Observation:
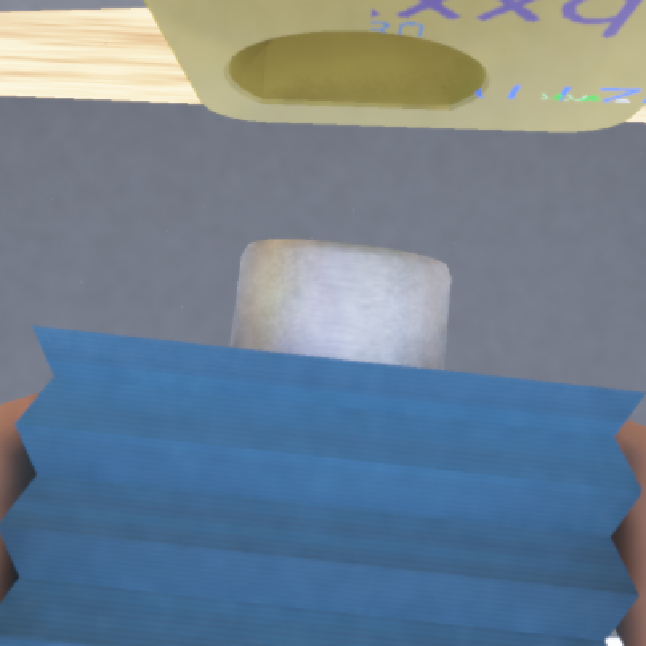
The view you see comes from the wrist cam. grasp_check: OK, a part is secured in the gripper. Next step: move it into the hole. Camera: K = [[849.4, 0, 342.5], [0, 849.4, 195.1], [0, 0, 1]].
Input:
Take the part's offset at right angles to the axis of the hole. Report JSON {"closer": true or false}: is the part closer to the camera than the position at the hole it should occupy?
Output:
{"closer": false}
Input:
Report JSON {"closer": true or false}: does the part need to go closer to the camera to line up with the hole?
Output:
{"closer": true}
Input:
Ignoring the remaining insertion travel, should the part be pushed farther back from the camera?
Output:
No.
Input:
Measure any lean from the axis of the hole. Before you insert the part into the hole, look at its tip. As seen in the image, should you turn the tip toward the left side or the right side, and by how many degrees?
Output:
The left side, 4 degrees
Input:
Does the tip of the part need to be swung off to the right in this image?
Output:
No.
